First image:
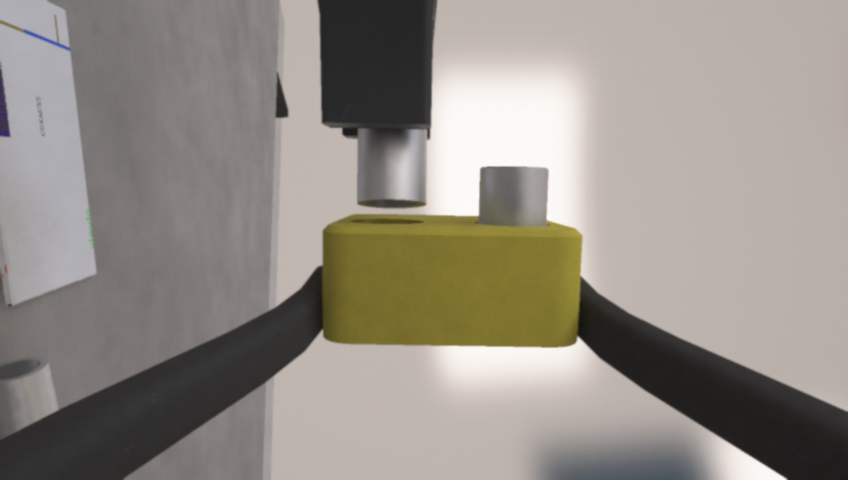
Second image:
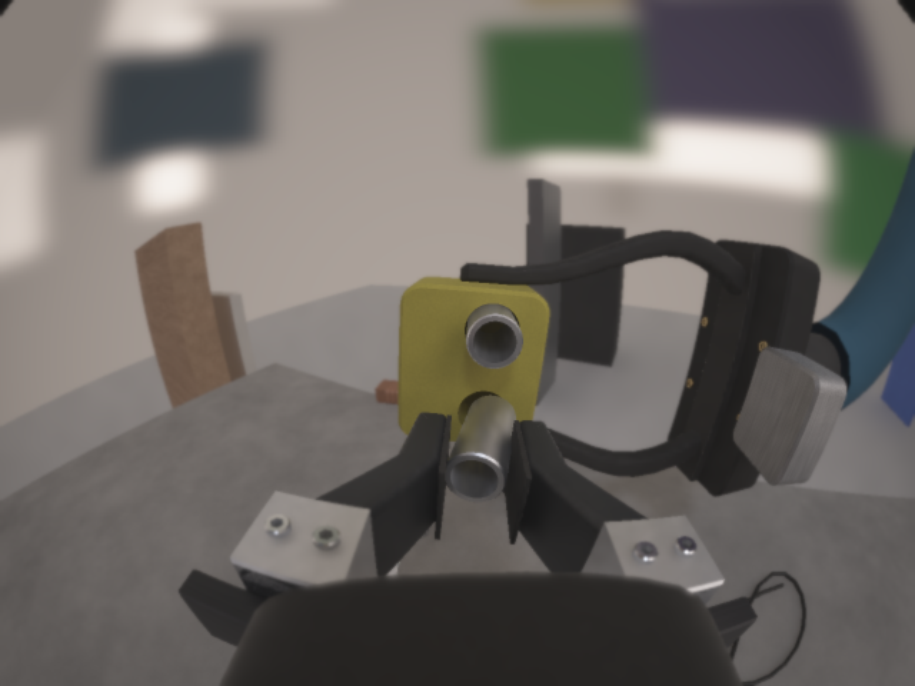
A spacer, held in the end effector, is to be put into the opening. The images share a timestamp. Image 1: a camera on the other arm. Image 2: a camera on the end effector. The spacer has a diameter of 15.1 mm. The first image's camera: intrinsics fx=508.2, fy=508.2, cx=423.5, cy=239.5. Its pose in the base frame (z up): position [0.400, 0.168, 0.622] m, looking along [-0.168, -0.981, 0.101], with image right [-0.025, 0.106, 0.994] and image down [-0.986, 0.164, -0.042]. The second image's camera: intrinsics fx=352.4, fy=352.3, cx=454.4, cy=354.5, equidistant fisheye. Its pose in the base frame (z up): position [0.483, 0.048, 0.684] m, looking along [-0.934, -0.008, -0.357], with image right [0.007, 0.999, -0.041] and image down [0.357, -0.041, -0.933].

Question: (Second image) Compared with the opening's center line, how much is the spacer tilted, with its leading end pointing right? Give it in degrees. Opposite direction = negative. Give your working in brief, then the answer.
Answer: Leading end at (491, 417)
30 mm back along its center line: (475, 475)
If it were straight, that would be at (497, 476)
The difference has a component of 21.7 px left
At about 4.2 px/mm, that's 21.7 / 4.2 = 5.2 mm
Its back end leans asin(5.2 / 30) = 10° that way, so its leading end points right
Final answer: 10
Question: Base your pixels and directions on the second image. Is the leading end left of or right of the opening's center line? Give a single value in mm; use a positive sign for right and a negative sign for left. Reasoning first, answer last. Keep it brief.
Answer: Leading end at (491, 417), opening at (483, 414)
Gap along the axis ≈ 3.9 mm
Pushed straight in, it lands at (491, 411)
Its miss has a component of 8.3 px right
Scale that way ≈ 3.1 px/mm
Offset = 8.3 / 3.1 = 2.7 mm
Final answer: 2.7
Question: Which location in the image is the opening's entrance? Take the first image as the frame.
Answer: (387, 221)
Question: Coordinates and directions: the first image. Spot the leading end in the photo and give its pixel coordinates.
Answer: (391, 204)
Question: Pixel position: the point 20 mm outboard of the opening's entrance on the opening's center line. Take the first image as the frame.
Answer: (388, 129)
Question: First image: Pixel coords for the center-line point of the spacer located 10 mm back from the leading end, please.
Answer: (392, 158)
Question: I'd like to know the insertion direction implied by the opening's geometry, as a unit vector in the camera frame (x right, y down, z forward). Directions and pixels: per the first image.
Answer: [-0.02, 0.99, 0.11]
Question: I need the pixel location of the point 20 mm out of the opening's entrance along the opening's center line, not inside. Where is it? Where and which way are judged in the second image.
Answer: (484, 448)
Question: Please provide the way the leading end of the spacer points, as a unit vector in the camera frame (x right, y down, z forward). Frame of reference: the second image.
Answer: [0.22, -0.31, 0.93]
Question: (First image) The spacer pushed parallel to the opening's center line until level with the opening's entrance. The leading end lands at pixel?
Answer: (391, 222)
